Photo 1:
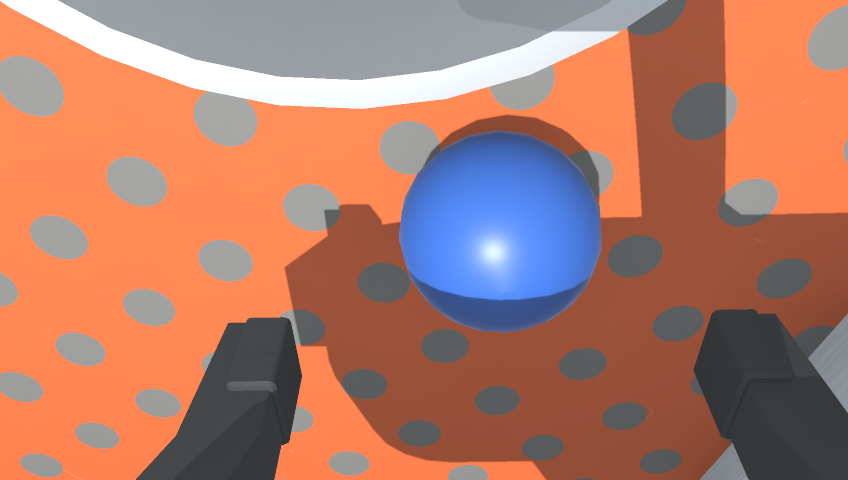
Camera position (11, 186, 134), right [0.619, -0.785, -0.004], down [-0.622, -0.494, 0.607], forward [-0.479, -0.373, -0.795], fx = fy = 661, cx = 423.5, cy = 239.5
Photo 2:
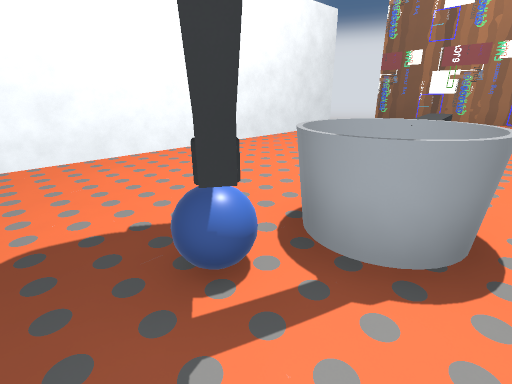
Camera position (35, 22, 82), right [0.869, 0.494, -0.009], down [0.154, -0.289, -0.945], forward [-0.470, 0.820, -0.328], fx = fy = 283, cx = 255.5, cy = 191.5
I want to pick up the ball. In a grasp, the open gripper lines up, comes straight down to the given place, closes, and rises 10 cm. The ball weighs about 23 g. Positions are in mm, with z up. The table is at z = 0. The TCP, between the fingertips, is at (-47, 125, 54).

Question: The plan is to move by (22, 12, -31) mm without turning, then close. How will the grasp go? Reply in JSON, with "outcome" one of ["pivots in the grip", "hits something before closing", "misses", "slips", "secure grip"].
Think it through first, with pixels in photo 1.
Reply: Open fingertips: (332, 133) and (704, 124)
Their height above the table: 23 mm
Way in: clear.
The fingers overlap it by 6 mm from their tips.
They meet a corner or a slope.
That's too steep for friction to hold.
Answer: {"outcome": "slips"}

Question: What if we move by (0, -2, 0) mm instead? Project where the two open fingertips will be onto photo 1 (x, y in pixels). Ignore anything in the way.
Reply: (305, 351) and (707, 345)

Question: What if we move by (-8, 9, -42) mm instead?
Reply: (271, 209) and (581, 203)

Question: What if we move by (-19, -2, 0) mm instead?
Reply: (254, 406) and (626, 401)

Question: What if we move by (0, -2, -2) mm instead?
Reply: (308, 342) and (703, 336)

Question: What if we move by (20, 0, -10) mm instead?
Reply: (368, 241) and (779, 233)

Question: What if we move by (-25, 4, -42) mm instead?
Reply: (253, 266) and (543, 261)
